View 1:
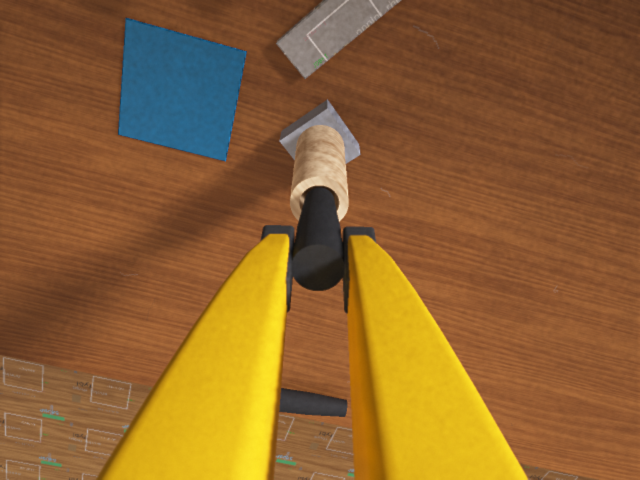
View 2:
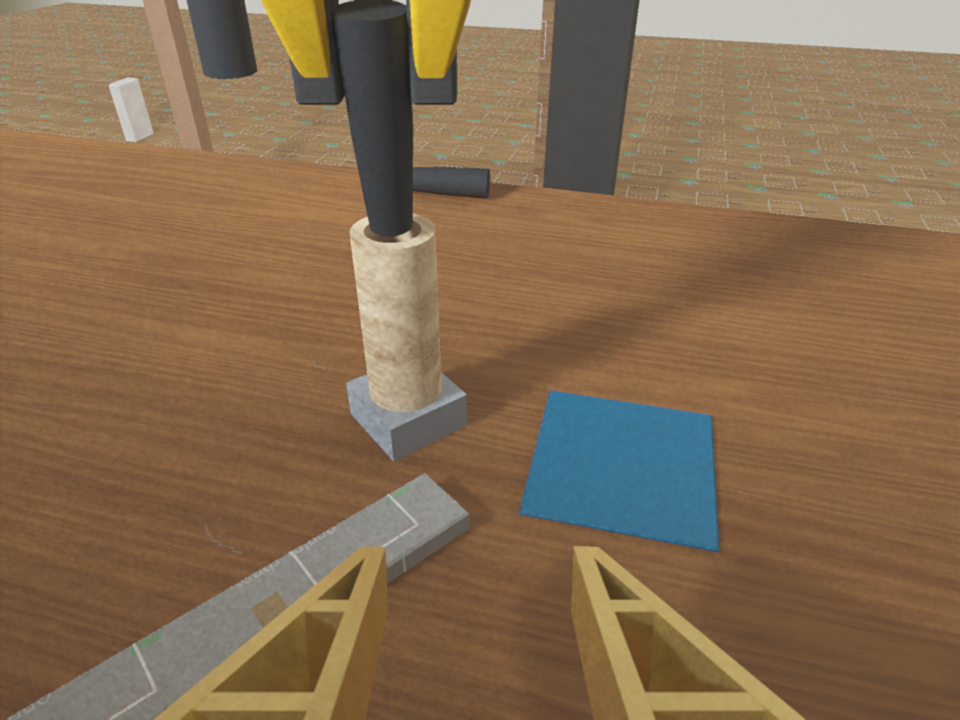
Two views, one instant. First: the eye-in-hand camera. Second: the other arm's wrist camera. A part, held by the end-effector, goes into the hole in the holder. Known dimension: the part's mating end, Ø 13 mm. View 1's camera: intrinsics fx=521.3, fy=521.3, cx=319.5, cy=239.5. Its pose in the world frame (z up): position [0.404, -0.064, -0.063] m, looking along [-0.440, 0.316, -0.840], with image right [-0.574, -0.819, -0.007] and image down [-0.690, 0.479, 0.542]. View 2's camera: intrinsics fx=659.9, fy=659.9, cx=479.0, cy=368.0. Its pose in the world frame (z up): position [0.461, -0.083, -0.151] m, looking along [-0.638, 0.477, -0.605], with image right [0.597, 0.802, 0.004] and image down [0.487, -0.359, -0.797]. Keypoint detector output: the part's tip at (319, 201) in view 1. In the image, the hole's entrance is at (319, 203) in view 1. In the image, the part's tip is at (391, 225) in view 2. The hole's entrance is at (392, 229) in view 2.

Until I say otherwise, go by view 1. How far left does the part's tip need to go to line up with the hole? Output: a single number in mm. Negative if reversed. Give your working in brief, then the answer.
Tip at (319, 201), hole at (319, 203)
Gap along the axis ≈ 2.1 mm
Pushed straight in, it lands at (319, 198)
Its miss has a component of 0.1 px right
Scale that way ≈ 2.95 px/mm
Offset = 0.1 / 2.95 = 0.0 mm
Answer: 0.0
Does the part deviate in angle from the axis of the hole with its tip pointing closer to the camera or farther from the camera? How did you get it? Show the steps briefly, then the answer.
If it were straight, the part would be seen about 29° from end-on
It's seen about 22° from end-on
Its back end leans 29 - 22 = 7° closer to the camera, so its tip points farther from the camera
Answer: farther
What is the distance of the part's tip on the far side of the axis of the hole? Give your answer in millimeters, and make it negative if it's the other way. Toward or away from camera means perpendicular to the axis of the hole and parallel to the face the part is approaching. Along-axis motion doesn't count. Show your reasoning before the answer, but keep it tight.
View 1: tip at (319, 201), hole at (319, 203)
View 2: tip at (391, 225), hole at (392, 229)
Let g be the gap along the axis, d the offset away from view 1's camera, and s the offset to the right in view 1
s ≈ 0.0 mm
In view 1 it looks -0.7 mm out along the axis: 0.48 g + 0.88 d = -0.7
In view 2 it looks 1.1 mm out along the axis: 0.91 g + 0.42 d + 0.05 s = 1.1
Solving: g = 2.1 mm, d = -1.9 mm
Answer: -1.9
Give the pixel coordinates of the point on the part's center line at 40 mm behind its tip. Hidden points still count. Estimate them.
(318, 258)
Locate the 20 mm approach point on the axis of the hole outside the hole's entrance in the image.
(318, 234)
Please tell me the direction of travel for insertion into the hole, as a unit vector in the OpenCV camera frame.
[0.01, -0.54, 0.84]
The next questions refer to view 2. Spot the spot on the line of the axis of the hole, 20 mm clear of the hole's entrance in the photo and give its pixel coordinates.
(385, 144)
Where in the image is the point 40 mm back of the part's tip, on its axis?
(373, 39)
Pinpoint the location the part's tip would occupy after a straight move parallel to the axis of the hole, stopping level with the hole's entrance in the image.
(391, 233)
